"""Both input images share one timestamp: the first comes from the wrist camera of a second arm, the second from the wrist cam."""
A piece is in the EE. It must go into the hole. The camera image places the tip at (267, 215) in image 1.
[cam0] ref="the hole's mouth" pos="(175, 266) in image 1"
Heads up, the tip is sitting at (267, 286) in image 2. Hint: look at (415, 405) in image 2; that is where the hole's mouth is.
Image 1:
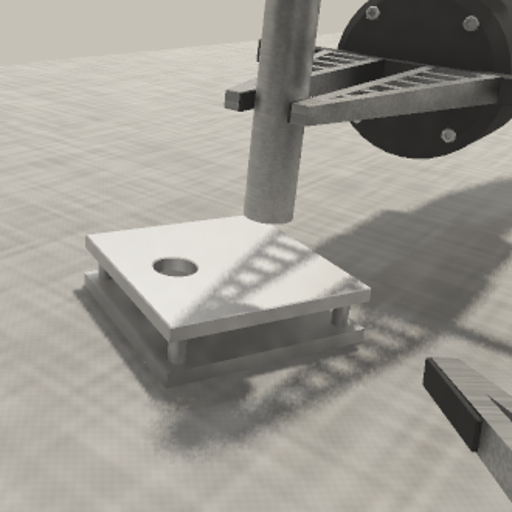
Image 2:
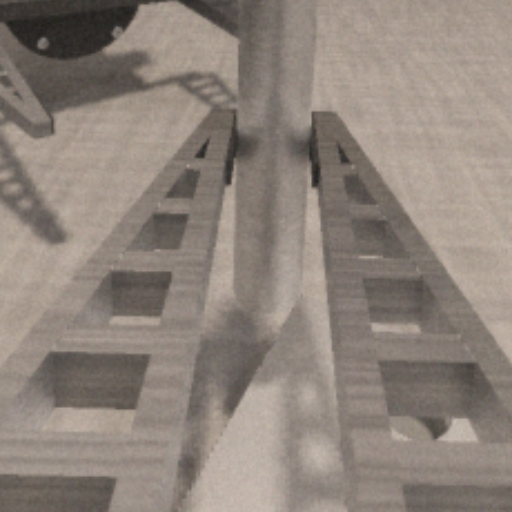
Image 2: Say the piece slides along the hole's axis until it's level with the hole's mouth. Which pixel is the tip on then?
(263, 397)

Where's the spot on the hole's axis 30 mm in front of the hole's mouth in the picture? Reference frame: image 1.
(182, 173)

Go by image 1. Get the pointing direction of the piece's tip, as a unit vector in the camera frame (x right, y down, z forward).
[-0.06, 0.95, 0.32]

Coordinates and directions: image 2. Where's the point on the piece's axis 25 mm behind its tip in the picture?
(272, 169)

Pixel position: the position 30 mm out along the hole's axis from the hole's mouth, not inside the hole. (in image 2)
(429, 277)

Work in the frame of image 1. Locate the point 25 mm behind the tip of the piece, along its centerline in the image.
(278, 125)

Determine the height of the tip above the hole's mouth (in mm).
26.2

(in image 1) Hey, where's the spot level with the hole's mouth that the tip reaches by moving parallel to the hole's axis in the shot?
(257, 301)
